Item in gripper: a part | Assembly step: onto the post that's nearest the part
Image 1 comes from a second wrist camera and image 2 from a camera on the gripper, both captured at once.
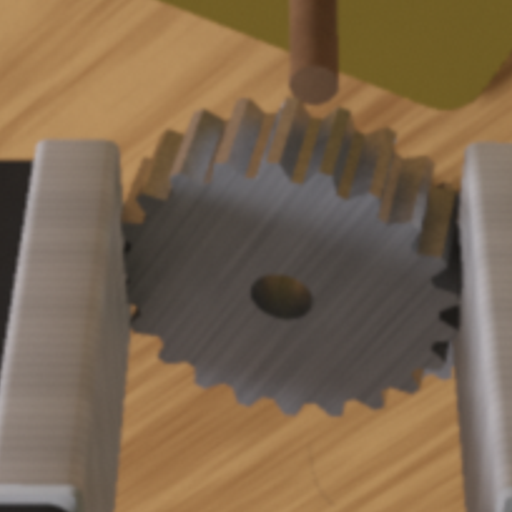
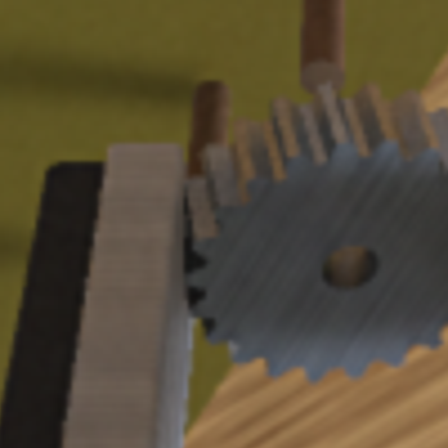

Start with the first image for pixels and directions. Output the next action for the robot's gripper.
Tilt the part's tail end 12° to the right, pivoting on its leading end. Shift the part 1.3 mm to the right. Then guide it straight on.
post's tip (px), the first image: [314, 85]
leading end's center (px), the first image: [301, 231]
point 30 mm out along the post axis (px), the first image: [315, 293]
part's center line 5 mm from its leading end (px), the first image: [290, 267]
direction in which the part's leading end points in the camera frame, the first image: [0.19, -0.67, 0.72]
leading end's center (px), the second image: [332, 208]
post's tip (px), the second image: [322, 79]
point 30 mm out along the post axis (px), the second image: [318, 270]
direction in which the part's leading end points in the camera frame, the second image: [-0.21, -0.66, 0.72]
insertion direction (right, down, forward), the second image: [-0.01, -0.68, 0.73]
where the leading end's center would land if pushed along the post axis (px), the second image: [334, 77]
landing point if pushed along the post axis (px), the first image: [301, 87]
